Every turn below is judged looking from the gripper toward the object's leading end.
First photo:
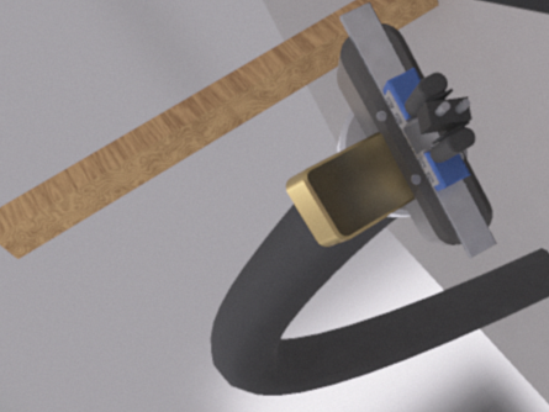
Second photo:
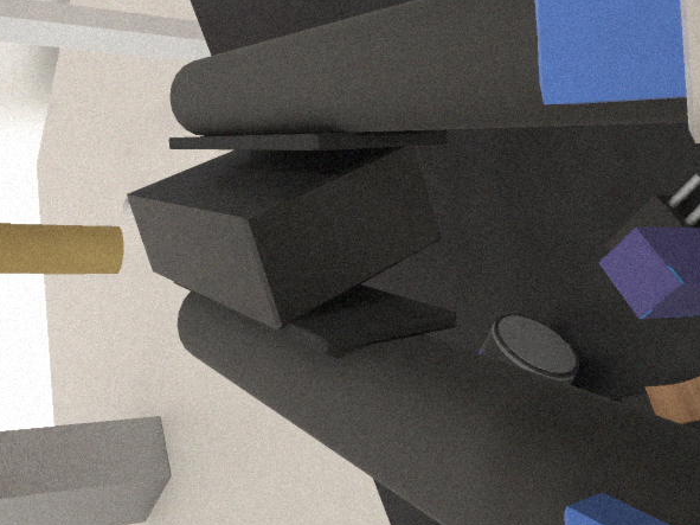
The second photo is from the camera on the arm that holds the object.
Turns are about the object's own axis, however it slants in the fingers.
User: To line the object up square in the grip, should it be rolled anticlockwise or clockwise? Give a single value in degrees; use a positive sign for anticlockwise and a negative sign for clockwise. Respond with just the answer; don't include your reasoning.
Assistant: -18
